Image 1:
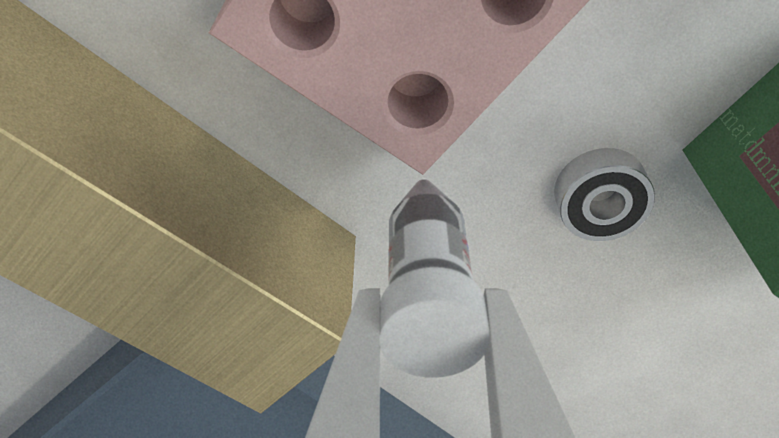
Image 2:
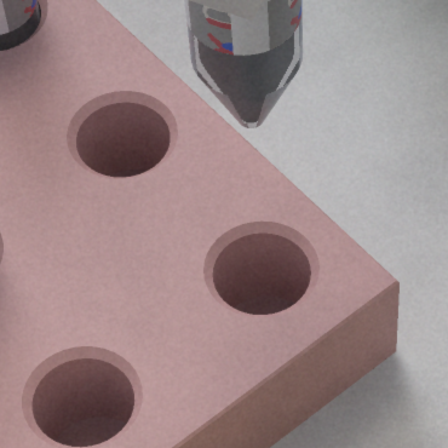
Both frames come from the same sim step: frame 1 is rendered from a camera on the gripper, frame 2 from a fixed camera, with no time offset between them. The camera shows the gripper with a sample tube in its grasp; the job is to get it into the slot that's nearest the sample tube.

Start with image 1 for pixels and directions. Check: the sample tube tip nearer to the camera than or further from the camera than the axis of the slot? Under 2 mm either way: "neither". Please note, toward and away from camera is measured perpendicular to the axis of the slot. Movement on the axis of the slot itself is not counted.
neither

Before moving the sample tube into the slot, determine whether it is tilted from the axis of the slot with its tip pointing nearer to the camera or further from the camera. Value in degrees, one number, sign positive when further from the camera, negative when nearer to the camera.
0
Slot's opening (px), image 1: (418, 104)
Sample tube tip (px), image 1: (423, 186)
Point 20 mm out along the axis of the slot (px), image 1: (420, 145)
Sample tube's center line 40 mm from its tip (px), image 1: (433, 323)
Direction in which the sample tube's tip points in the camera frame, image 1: [0.00, -0.60, 0.80]
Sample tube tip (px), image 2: (251, 117)
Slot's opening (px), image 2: (261, 268)
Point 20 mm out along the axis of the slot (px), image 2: (256, 190)
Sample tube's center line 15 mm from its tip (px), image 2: (246, 44)
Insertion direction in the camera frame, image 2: [0.00, 0.48, 0.88]
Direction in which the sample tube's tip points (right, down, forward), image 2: [0.00, 0.48, 0.87]
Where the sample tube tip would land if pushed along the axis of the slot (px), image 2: (261, 268)
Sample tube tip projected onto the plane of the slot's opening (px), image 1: (418, 104)

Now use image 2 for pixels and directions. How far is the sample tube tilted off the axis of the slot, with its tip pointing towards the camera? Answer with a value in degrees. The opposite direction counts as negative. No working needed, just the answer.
0

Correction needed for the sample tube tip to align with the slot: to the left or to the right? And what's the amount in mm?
0.0 mm
